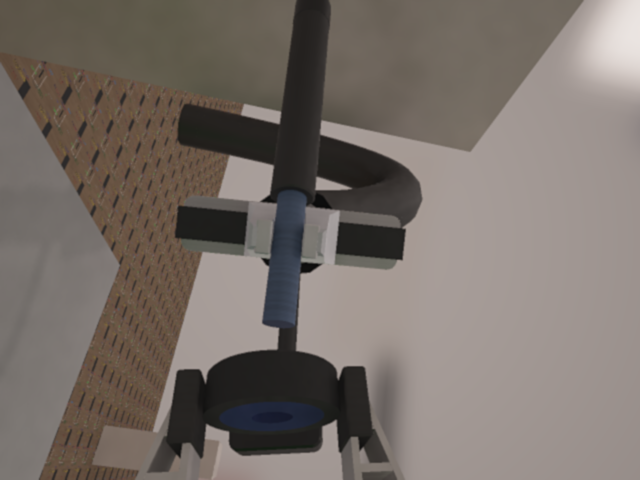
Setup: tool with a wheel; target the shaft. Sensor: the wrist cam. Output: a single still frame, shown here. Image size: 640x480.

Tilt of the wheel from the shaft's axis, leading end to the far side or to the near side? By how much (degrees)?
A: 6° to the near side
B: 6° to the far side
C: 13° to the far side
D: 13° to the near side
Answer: C
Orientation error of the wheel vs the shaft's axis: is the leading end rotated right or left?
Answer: Left
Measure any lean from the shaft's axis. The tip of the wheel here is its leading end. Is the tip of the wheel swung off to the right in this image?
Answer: No.
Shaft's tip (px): (278, 324)
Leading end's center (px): (273, 374)
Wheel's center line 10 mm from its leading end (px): (272, 410)
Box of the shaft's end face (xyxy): [261, 319, 294, 328]
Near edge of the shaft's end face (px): (278, 320)
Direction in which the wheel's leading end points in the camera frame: [-0.05, -0.79, 0.61]
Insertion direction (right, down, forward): [0.07, -0.90, 0.42]
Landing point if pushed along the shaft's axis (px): (278, 326)
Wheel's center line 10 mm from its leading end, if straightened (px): (268, 411)
